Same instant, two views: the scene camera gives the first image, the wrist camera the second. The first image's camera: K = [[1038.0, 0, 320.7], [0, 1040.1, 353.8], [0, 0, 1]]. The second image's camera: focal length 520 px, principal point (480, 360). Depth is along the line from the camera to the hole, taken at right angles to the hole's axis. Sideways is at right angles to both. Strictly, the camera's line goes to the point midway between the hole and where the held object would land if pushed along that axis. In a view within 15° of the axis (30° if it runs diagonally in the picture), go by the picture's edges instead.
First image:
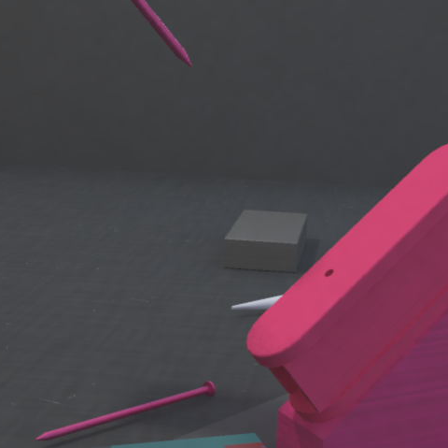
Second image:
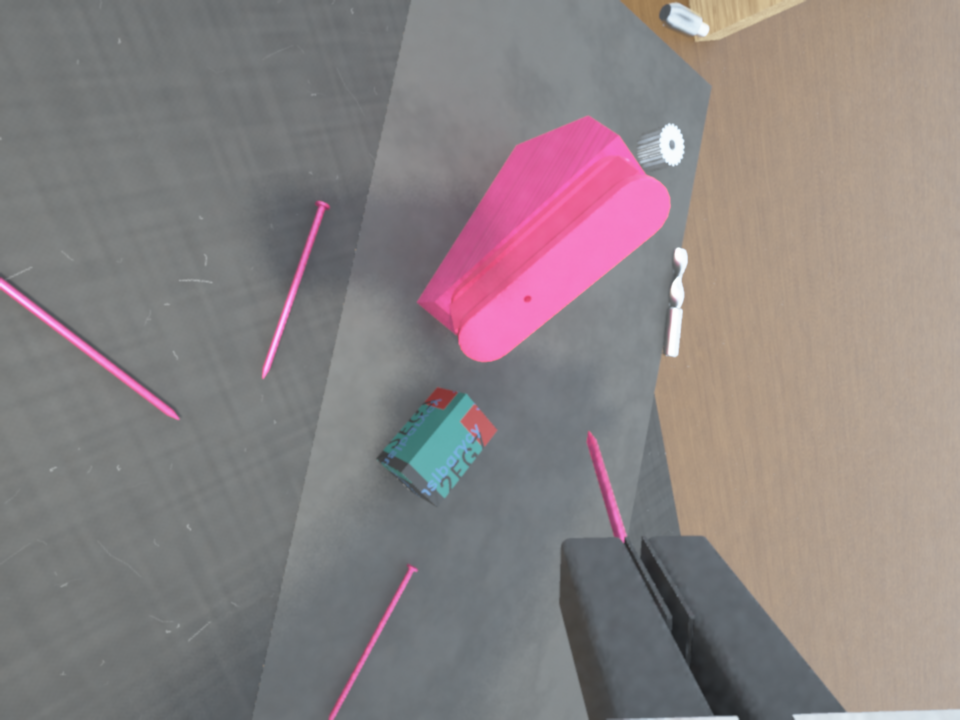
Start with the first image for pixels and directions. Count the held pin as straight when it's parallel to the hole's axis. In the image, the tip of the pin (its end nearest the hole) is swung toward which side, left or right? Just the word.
right
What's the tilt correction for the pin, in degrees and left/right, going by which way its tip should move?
5° left
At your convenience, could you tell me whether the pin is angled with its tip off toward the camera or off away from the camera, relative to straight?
Toward
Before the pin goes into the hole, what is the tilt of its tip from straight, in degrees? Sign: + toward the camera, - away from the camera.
+5°
